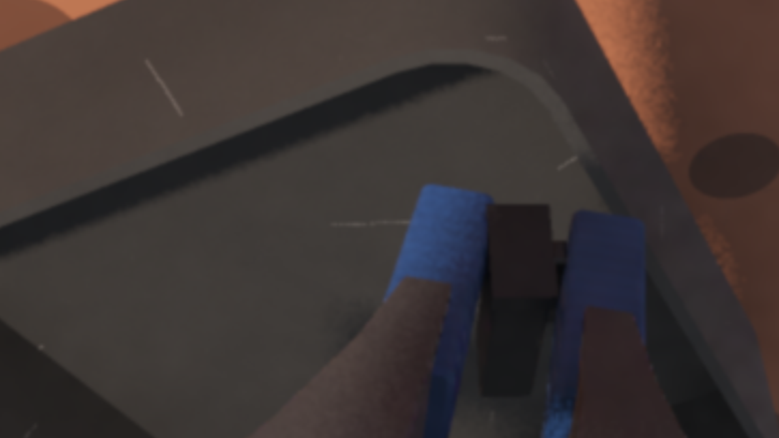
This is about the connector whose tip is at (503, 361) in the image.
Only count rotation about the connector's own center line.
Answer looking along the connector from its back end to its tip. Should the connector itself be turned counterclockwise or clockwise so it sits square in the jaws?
clockwise

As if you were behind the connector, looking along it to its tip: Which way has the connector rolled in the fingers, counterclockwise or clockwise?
counterclockwise

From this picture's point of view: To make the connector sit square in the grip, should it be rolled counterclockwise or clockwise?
clockwise
